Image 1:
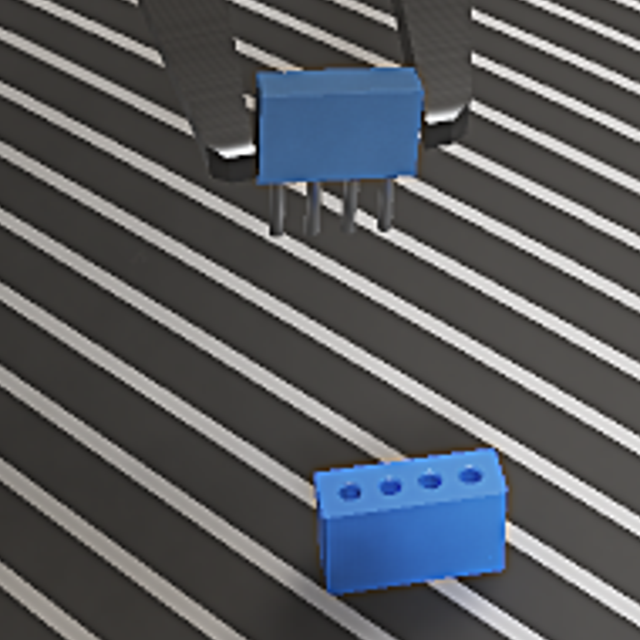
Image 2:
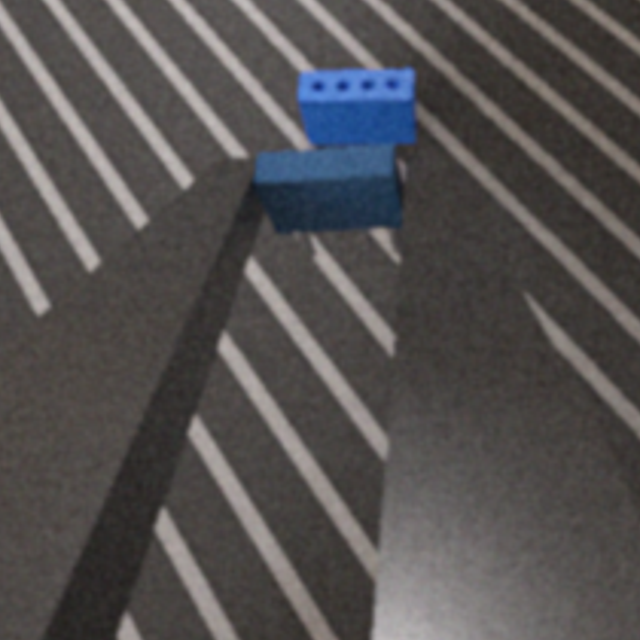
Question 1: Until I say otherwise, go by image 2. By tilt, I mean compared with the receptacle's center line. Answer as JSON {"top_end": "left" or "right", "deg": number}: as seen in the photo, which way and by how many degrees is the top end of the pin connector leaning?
{"top_end": "left", "deg": 5}
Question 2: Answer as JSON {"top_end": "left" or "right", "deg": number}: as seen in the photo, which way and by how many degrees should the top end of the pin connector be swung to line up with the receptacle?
{"top_end": "right", "deg": 5}
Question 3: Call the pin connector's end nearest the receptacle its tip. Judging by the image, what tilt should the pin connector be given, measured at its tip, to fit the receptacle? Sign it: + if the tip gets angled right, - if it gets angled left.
-5°
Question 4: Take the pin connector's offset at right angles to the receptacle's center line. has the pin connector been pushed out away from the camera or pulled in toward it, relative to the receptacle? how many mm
pulled in toward the camera, 44 mm
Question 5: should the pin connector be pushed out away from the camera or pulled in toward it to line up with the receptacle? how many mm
pushed out away from the camera, 44 mm
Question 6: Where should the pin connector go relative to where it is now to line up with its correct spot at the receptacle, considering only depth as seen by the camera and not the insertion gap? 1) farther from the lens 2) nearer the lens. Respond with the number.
1
